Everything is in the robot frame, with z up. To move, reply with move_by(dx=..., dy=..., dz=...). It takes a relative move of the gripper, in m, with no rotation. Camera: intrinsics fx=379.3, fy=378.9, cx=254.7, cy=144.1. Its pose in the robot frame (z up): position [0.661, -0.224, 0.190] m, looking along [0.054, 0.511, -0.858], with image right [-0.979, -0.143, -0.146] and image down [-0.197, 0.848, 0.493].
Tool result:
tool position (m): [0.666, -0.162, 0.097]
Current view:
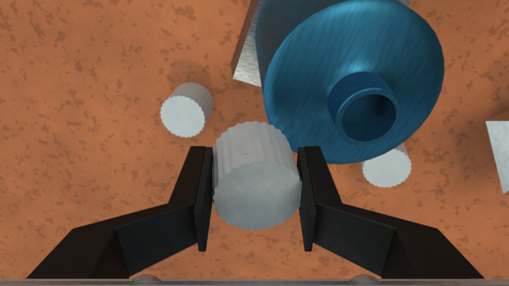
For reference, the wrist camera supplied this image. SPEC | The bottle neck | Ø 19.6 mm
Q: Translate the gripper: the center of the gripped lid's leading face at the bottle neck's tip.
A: move_by(dx=-0.032, dy=-0.016, dz=-0.007)
